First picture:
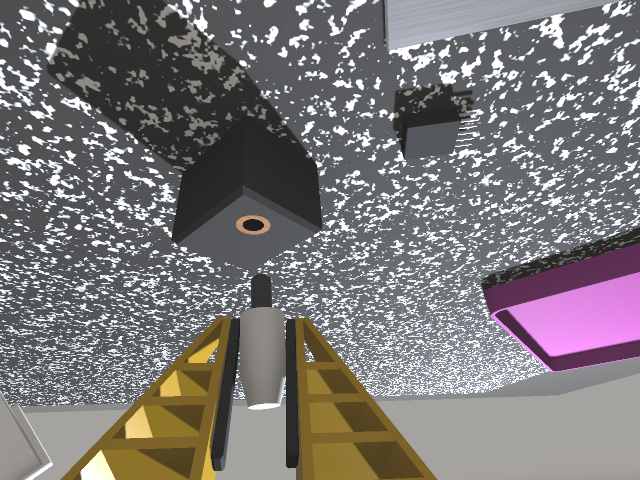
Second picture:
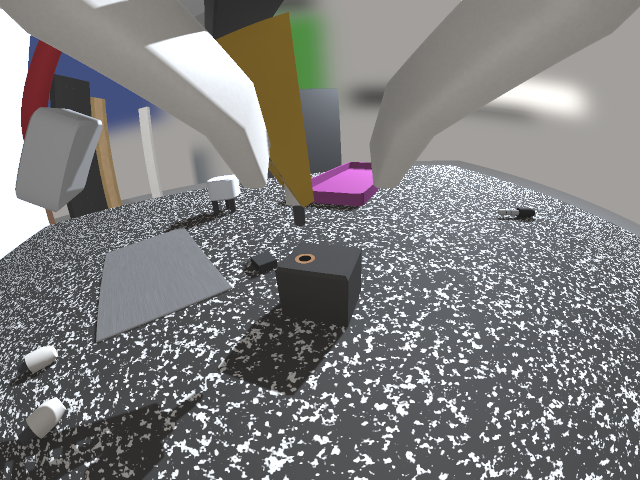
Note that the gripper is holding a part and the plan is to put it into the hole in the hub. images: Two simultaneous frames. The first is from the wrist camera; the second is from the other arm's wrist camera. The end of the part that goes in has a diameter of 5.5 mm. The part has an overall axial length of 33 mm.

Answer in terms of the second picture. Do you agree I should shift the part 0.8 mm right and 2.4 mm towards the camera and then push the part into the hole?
Yes. It's already straight, so go ahead.
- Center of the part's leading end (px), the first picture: (261, 276)
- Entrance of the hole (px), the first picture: (253, 225)
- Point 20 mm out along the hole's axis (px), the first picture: (251, 287)
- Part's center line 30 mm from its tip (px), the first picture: (264, 394)
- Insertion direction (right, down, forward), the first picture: [-0.07, -0.84, 0.53]
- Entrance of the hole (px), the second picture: (304, 258)
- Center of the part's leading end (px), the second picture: (300, 224)
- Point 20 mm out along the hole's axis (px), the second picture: (301, 220)
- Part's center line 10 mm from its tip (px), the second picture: (298, 204)
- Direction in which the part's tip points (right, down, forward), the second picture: [0.07, 0.92, 0.38]
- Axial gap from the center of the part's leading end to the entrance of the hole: 17.0 mm
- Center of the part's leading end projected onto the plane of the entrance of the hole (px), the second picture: (303, 256)
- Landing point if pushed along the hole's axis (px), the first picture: (261, 225)
